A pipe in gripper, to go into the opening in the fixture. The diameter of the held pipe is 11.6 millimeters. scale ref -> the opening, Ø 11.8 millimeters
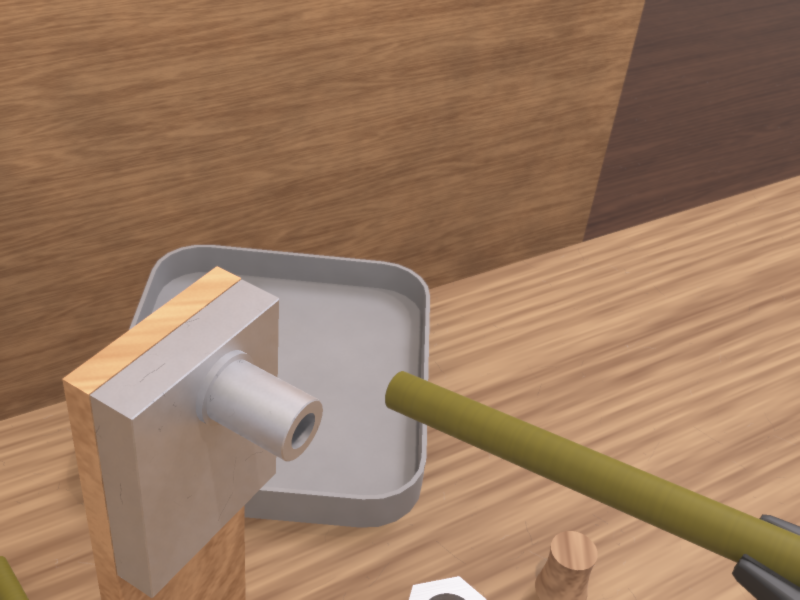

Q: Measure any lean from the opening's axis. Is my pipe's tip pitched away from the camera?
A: Yes.

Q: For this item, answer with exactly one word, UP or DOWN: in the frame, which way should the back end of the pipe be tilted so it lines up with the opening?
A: DOWN

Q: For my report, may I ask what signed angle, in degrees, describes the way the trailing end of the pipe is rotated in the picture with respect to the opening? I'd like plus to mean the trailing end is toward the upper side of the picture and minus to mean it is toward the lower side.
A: +3°

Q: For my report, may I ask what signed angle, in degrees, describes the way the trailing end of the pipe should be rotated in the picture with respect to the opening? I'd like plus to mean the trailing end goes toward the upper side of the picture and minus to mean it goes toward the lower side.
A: -3°

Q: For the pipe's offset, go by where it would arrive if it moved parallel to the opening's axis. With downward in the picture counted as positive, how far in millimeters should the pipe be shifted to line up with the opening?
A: +23.1 mm

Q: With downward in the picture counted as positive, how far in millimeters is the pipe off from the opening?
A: -23.1 mm
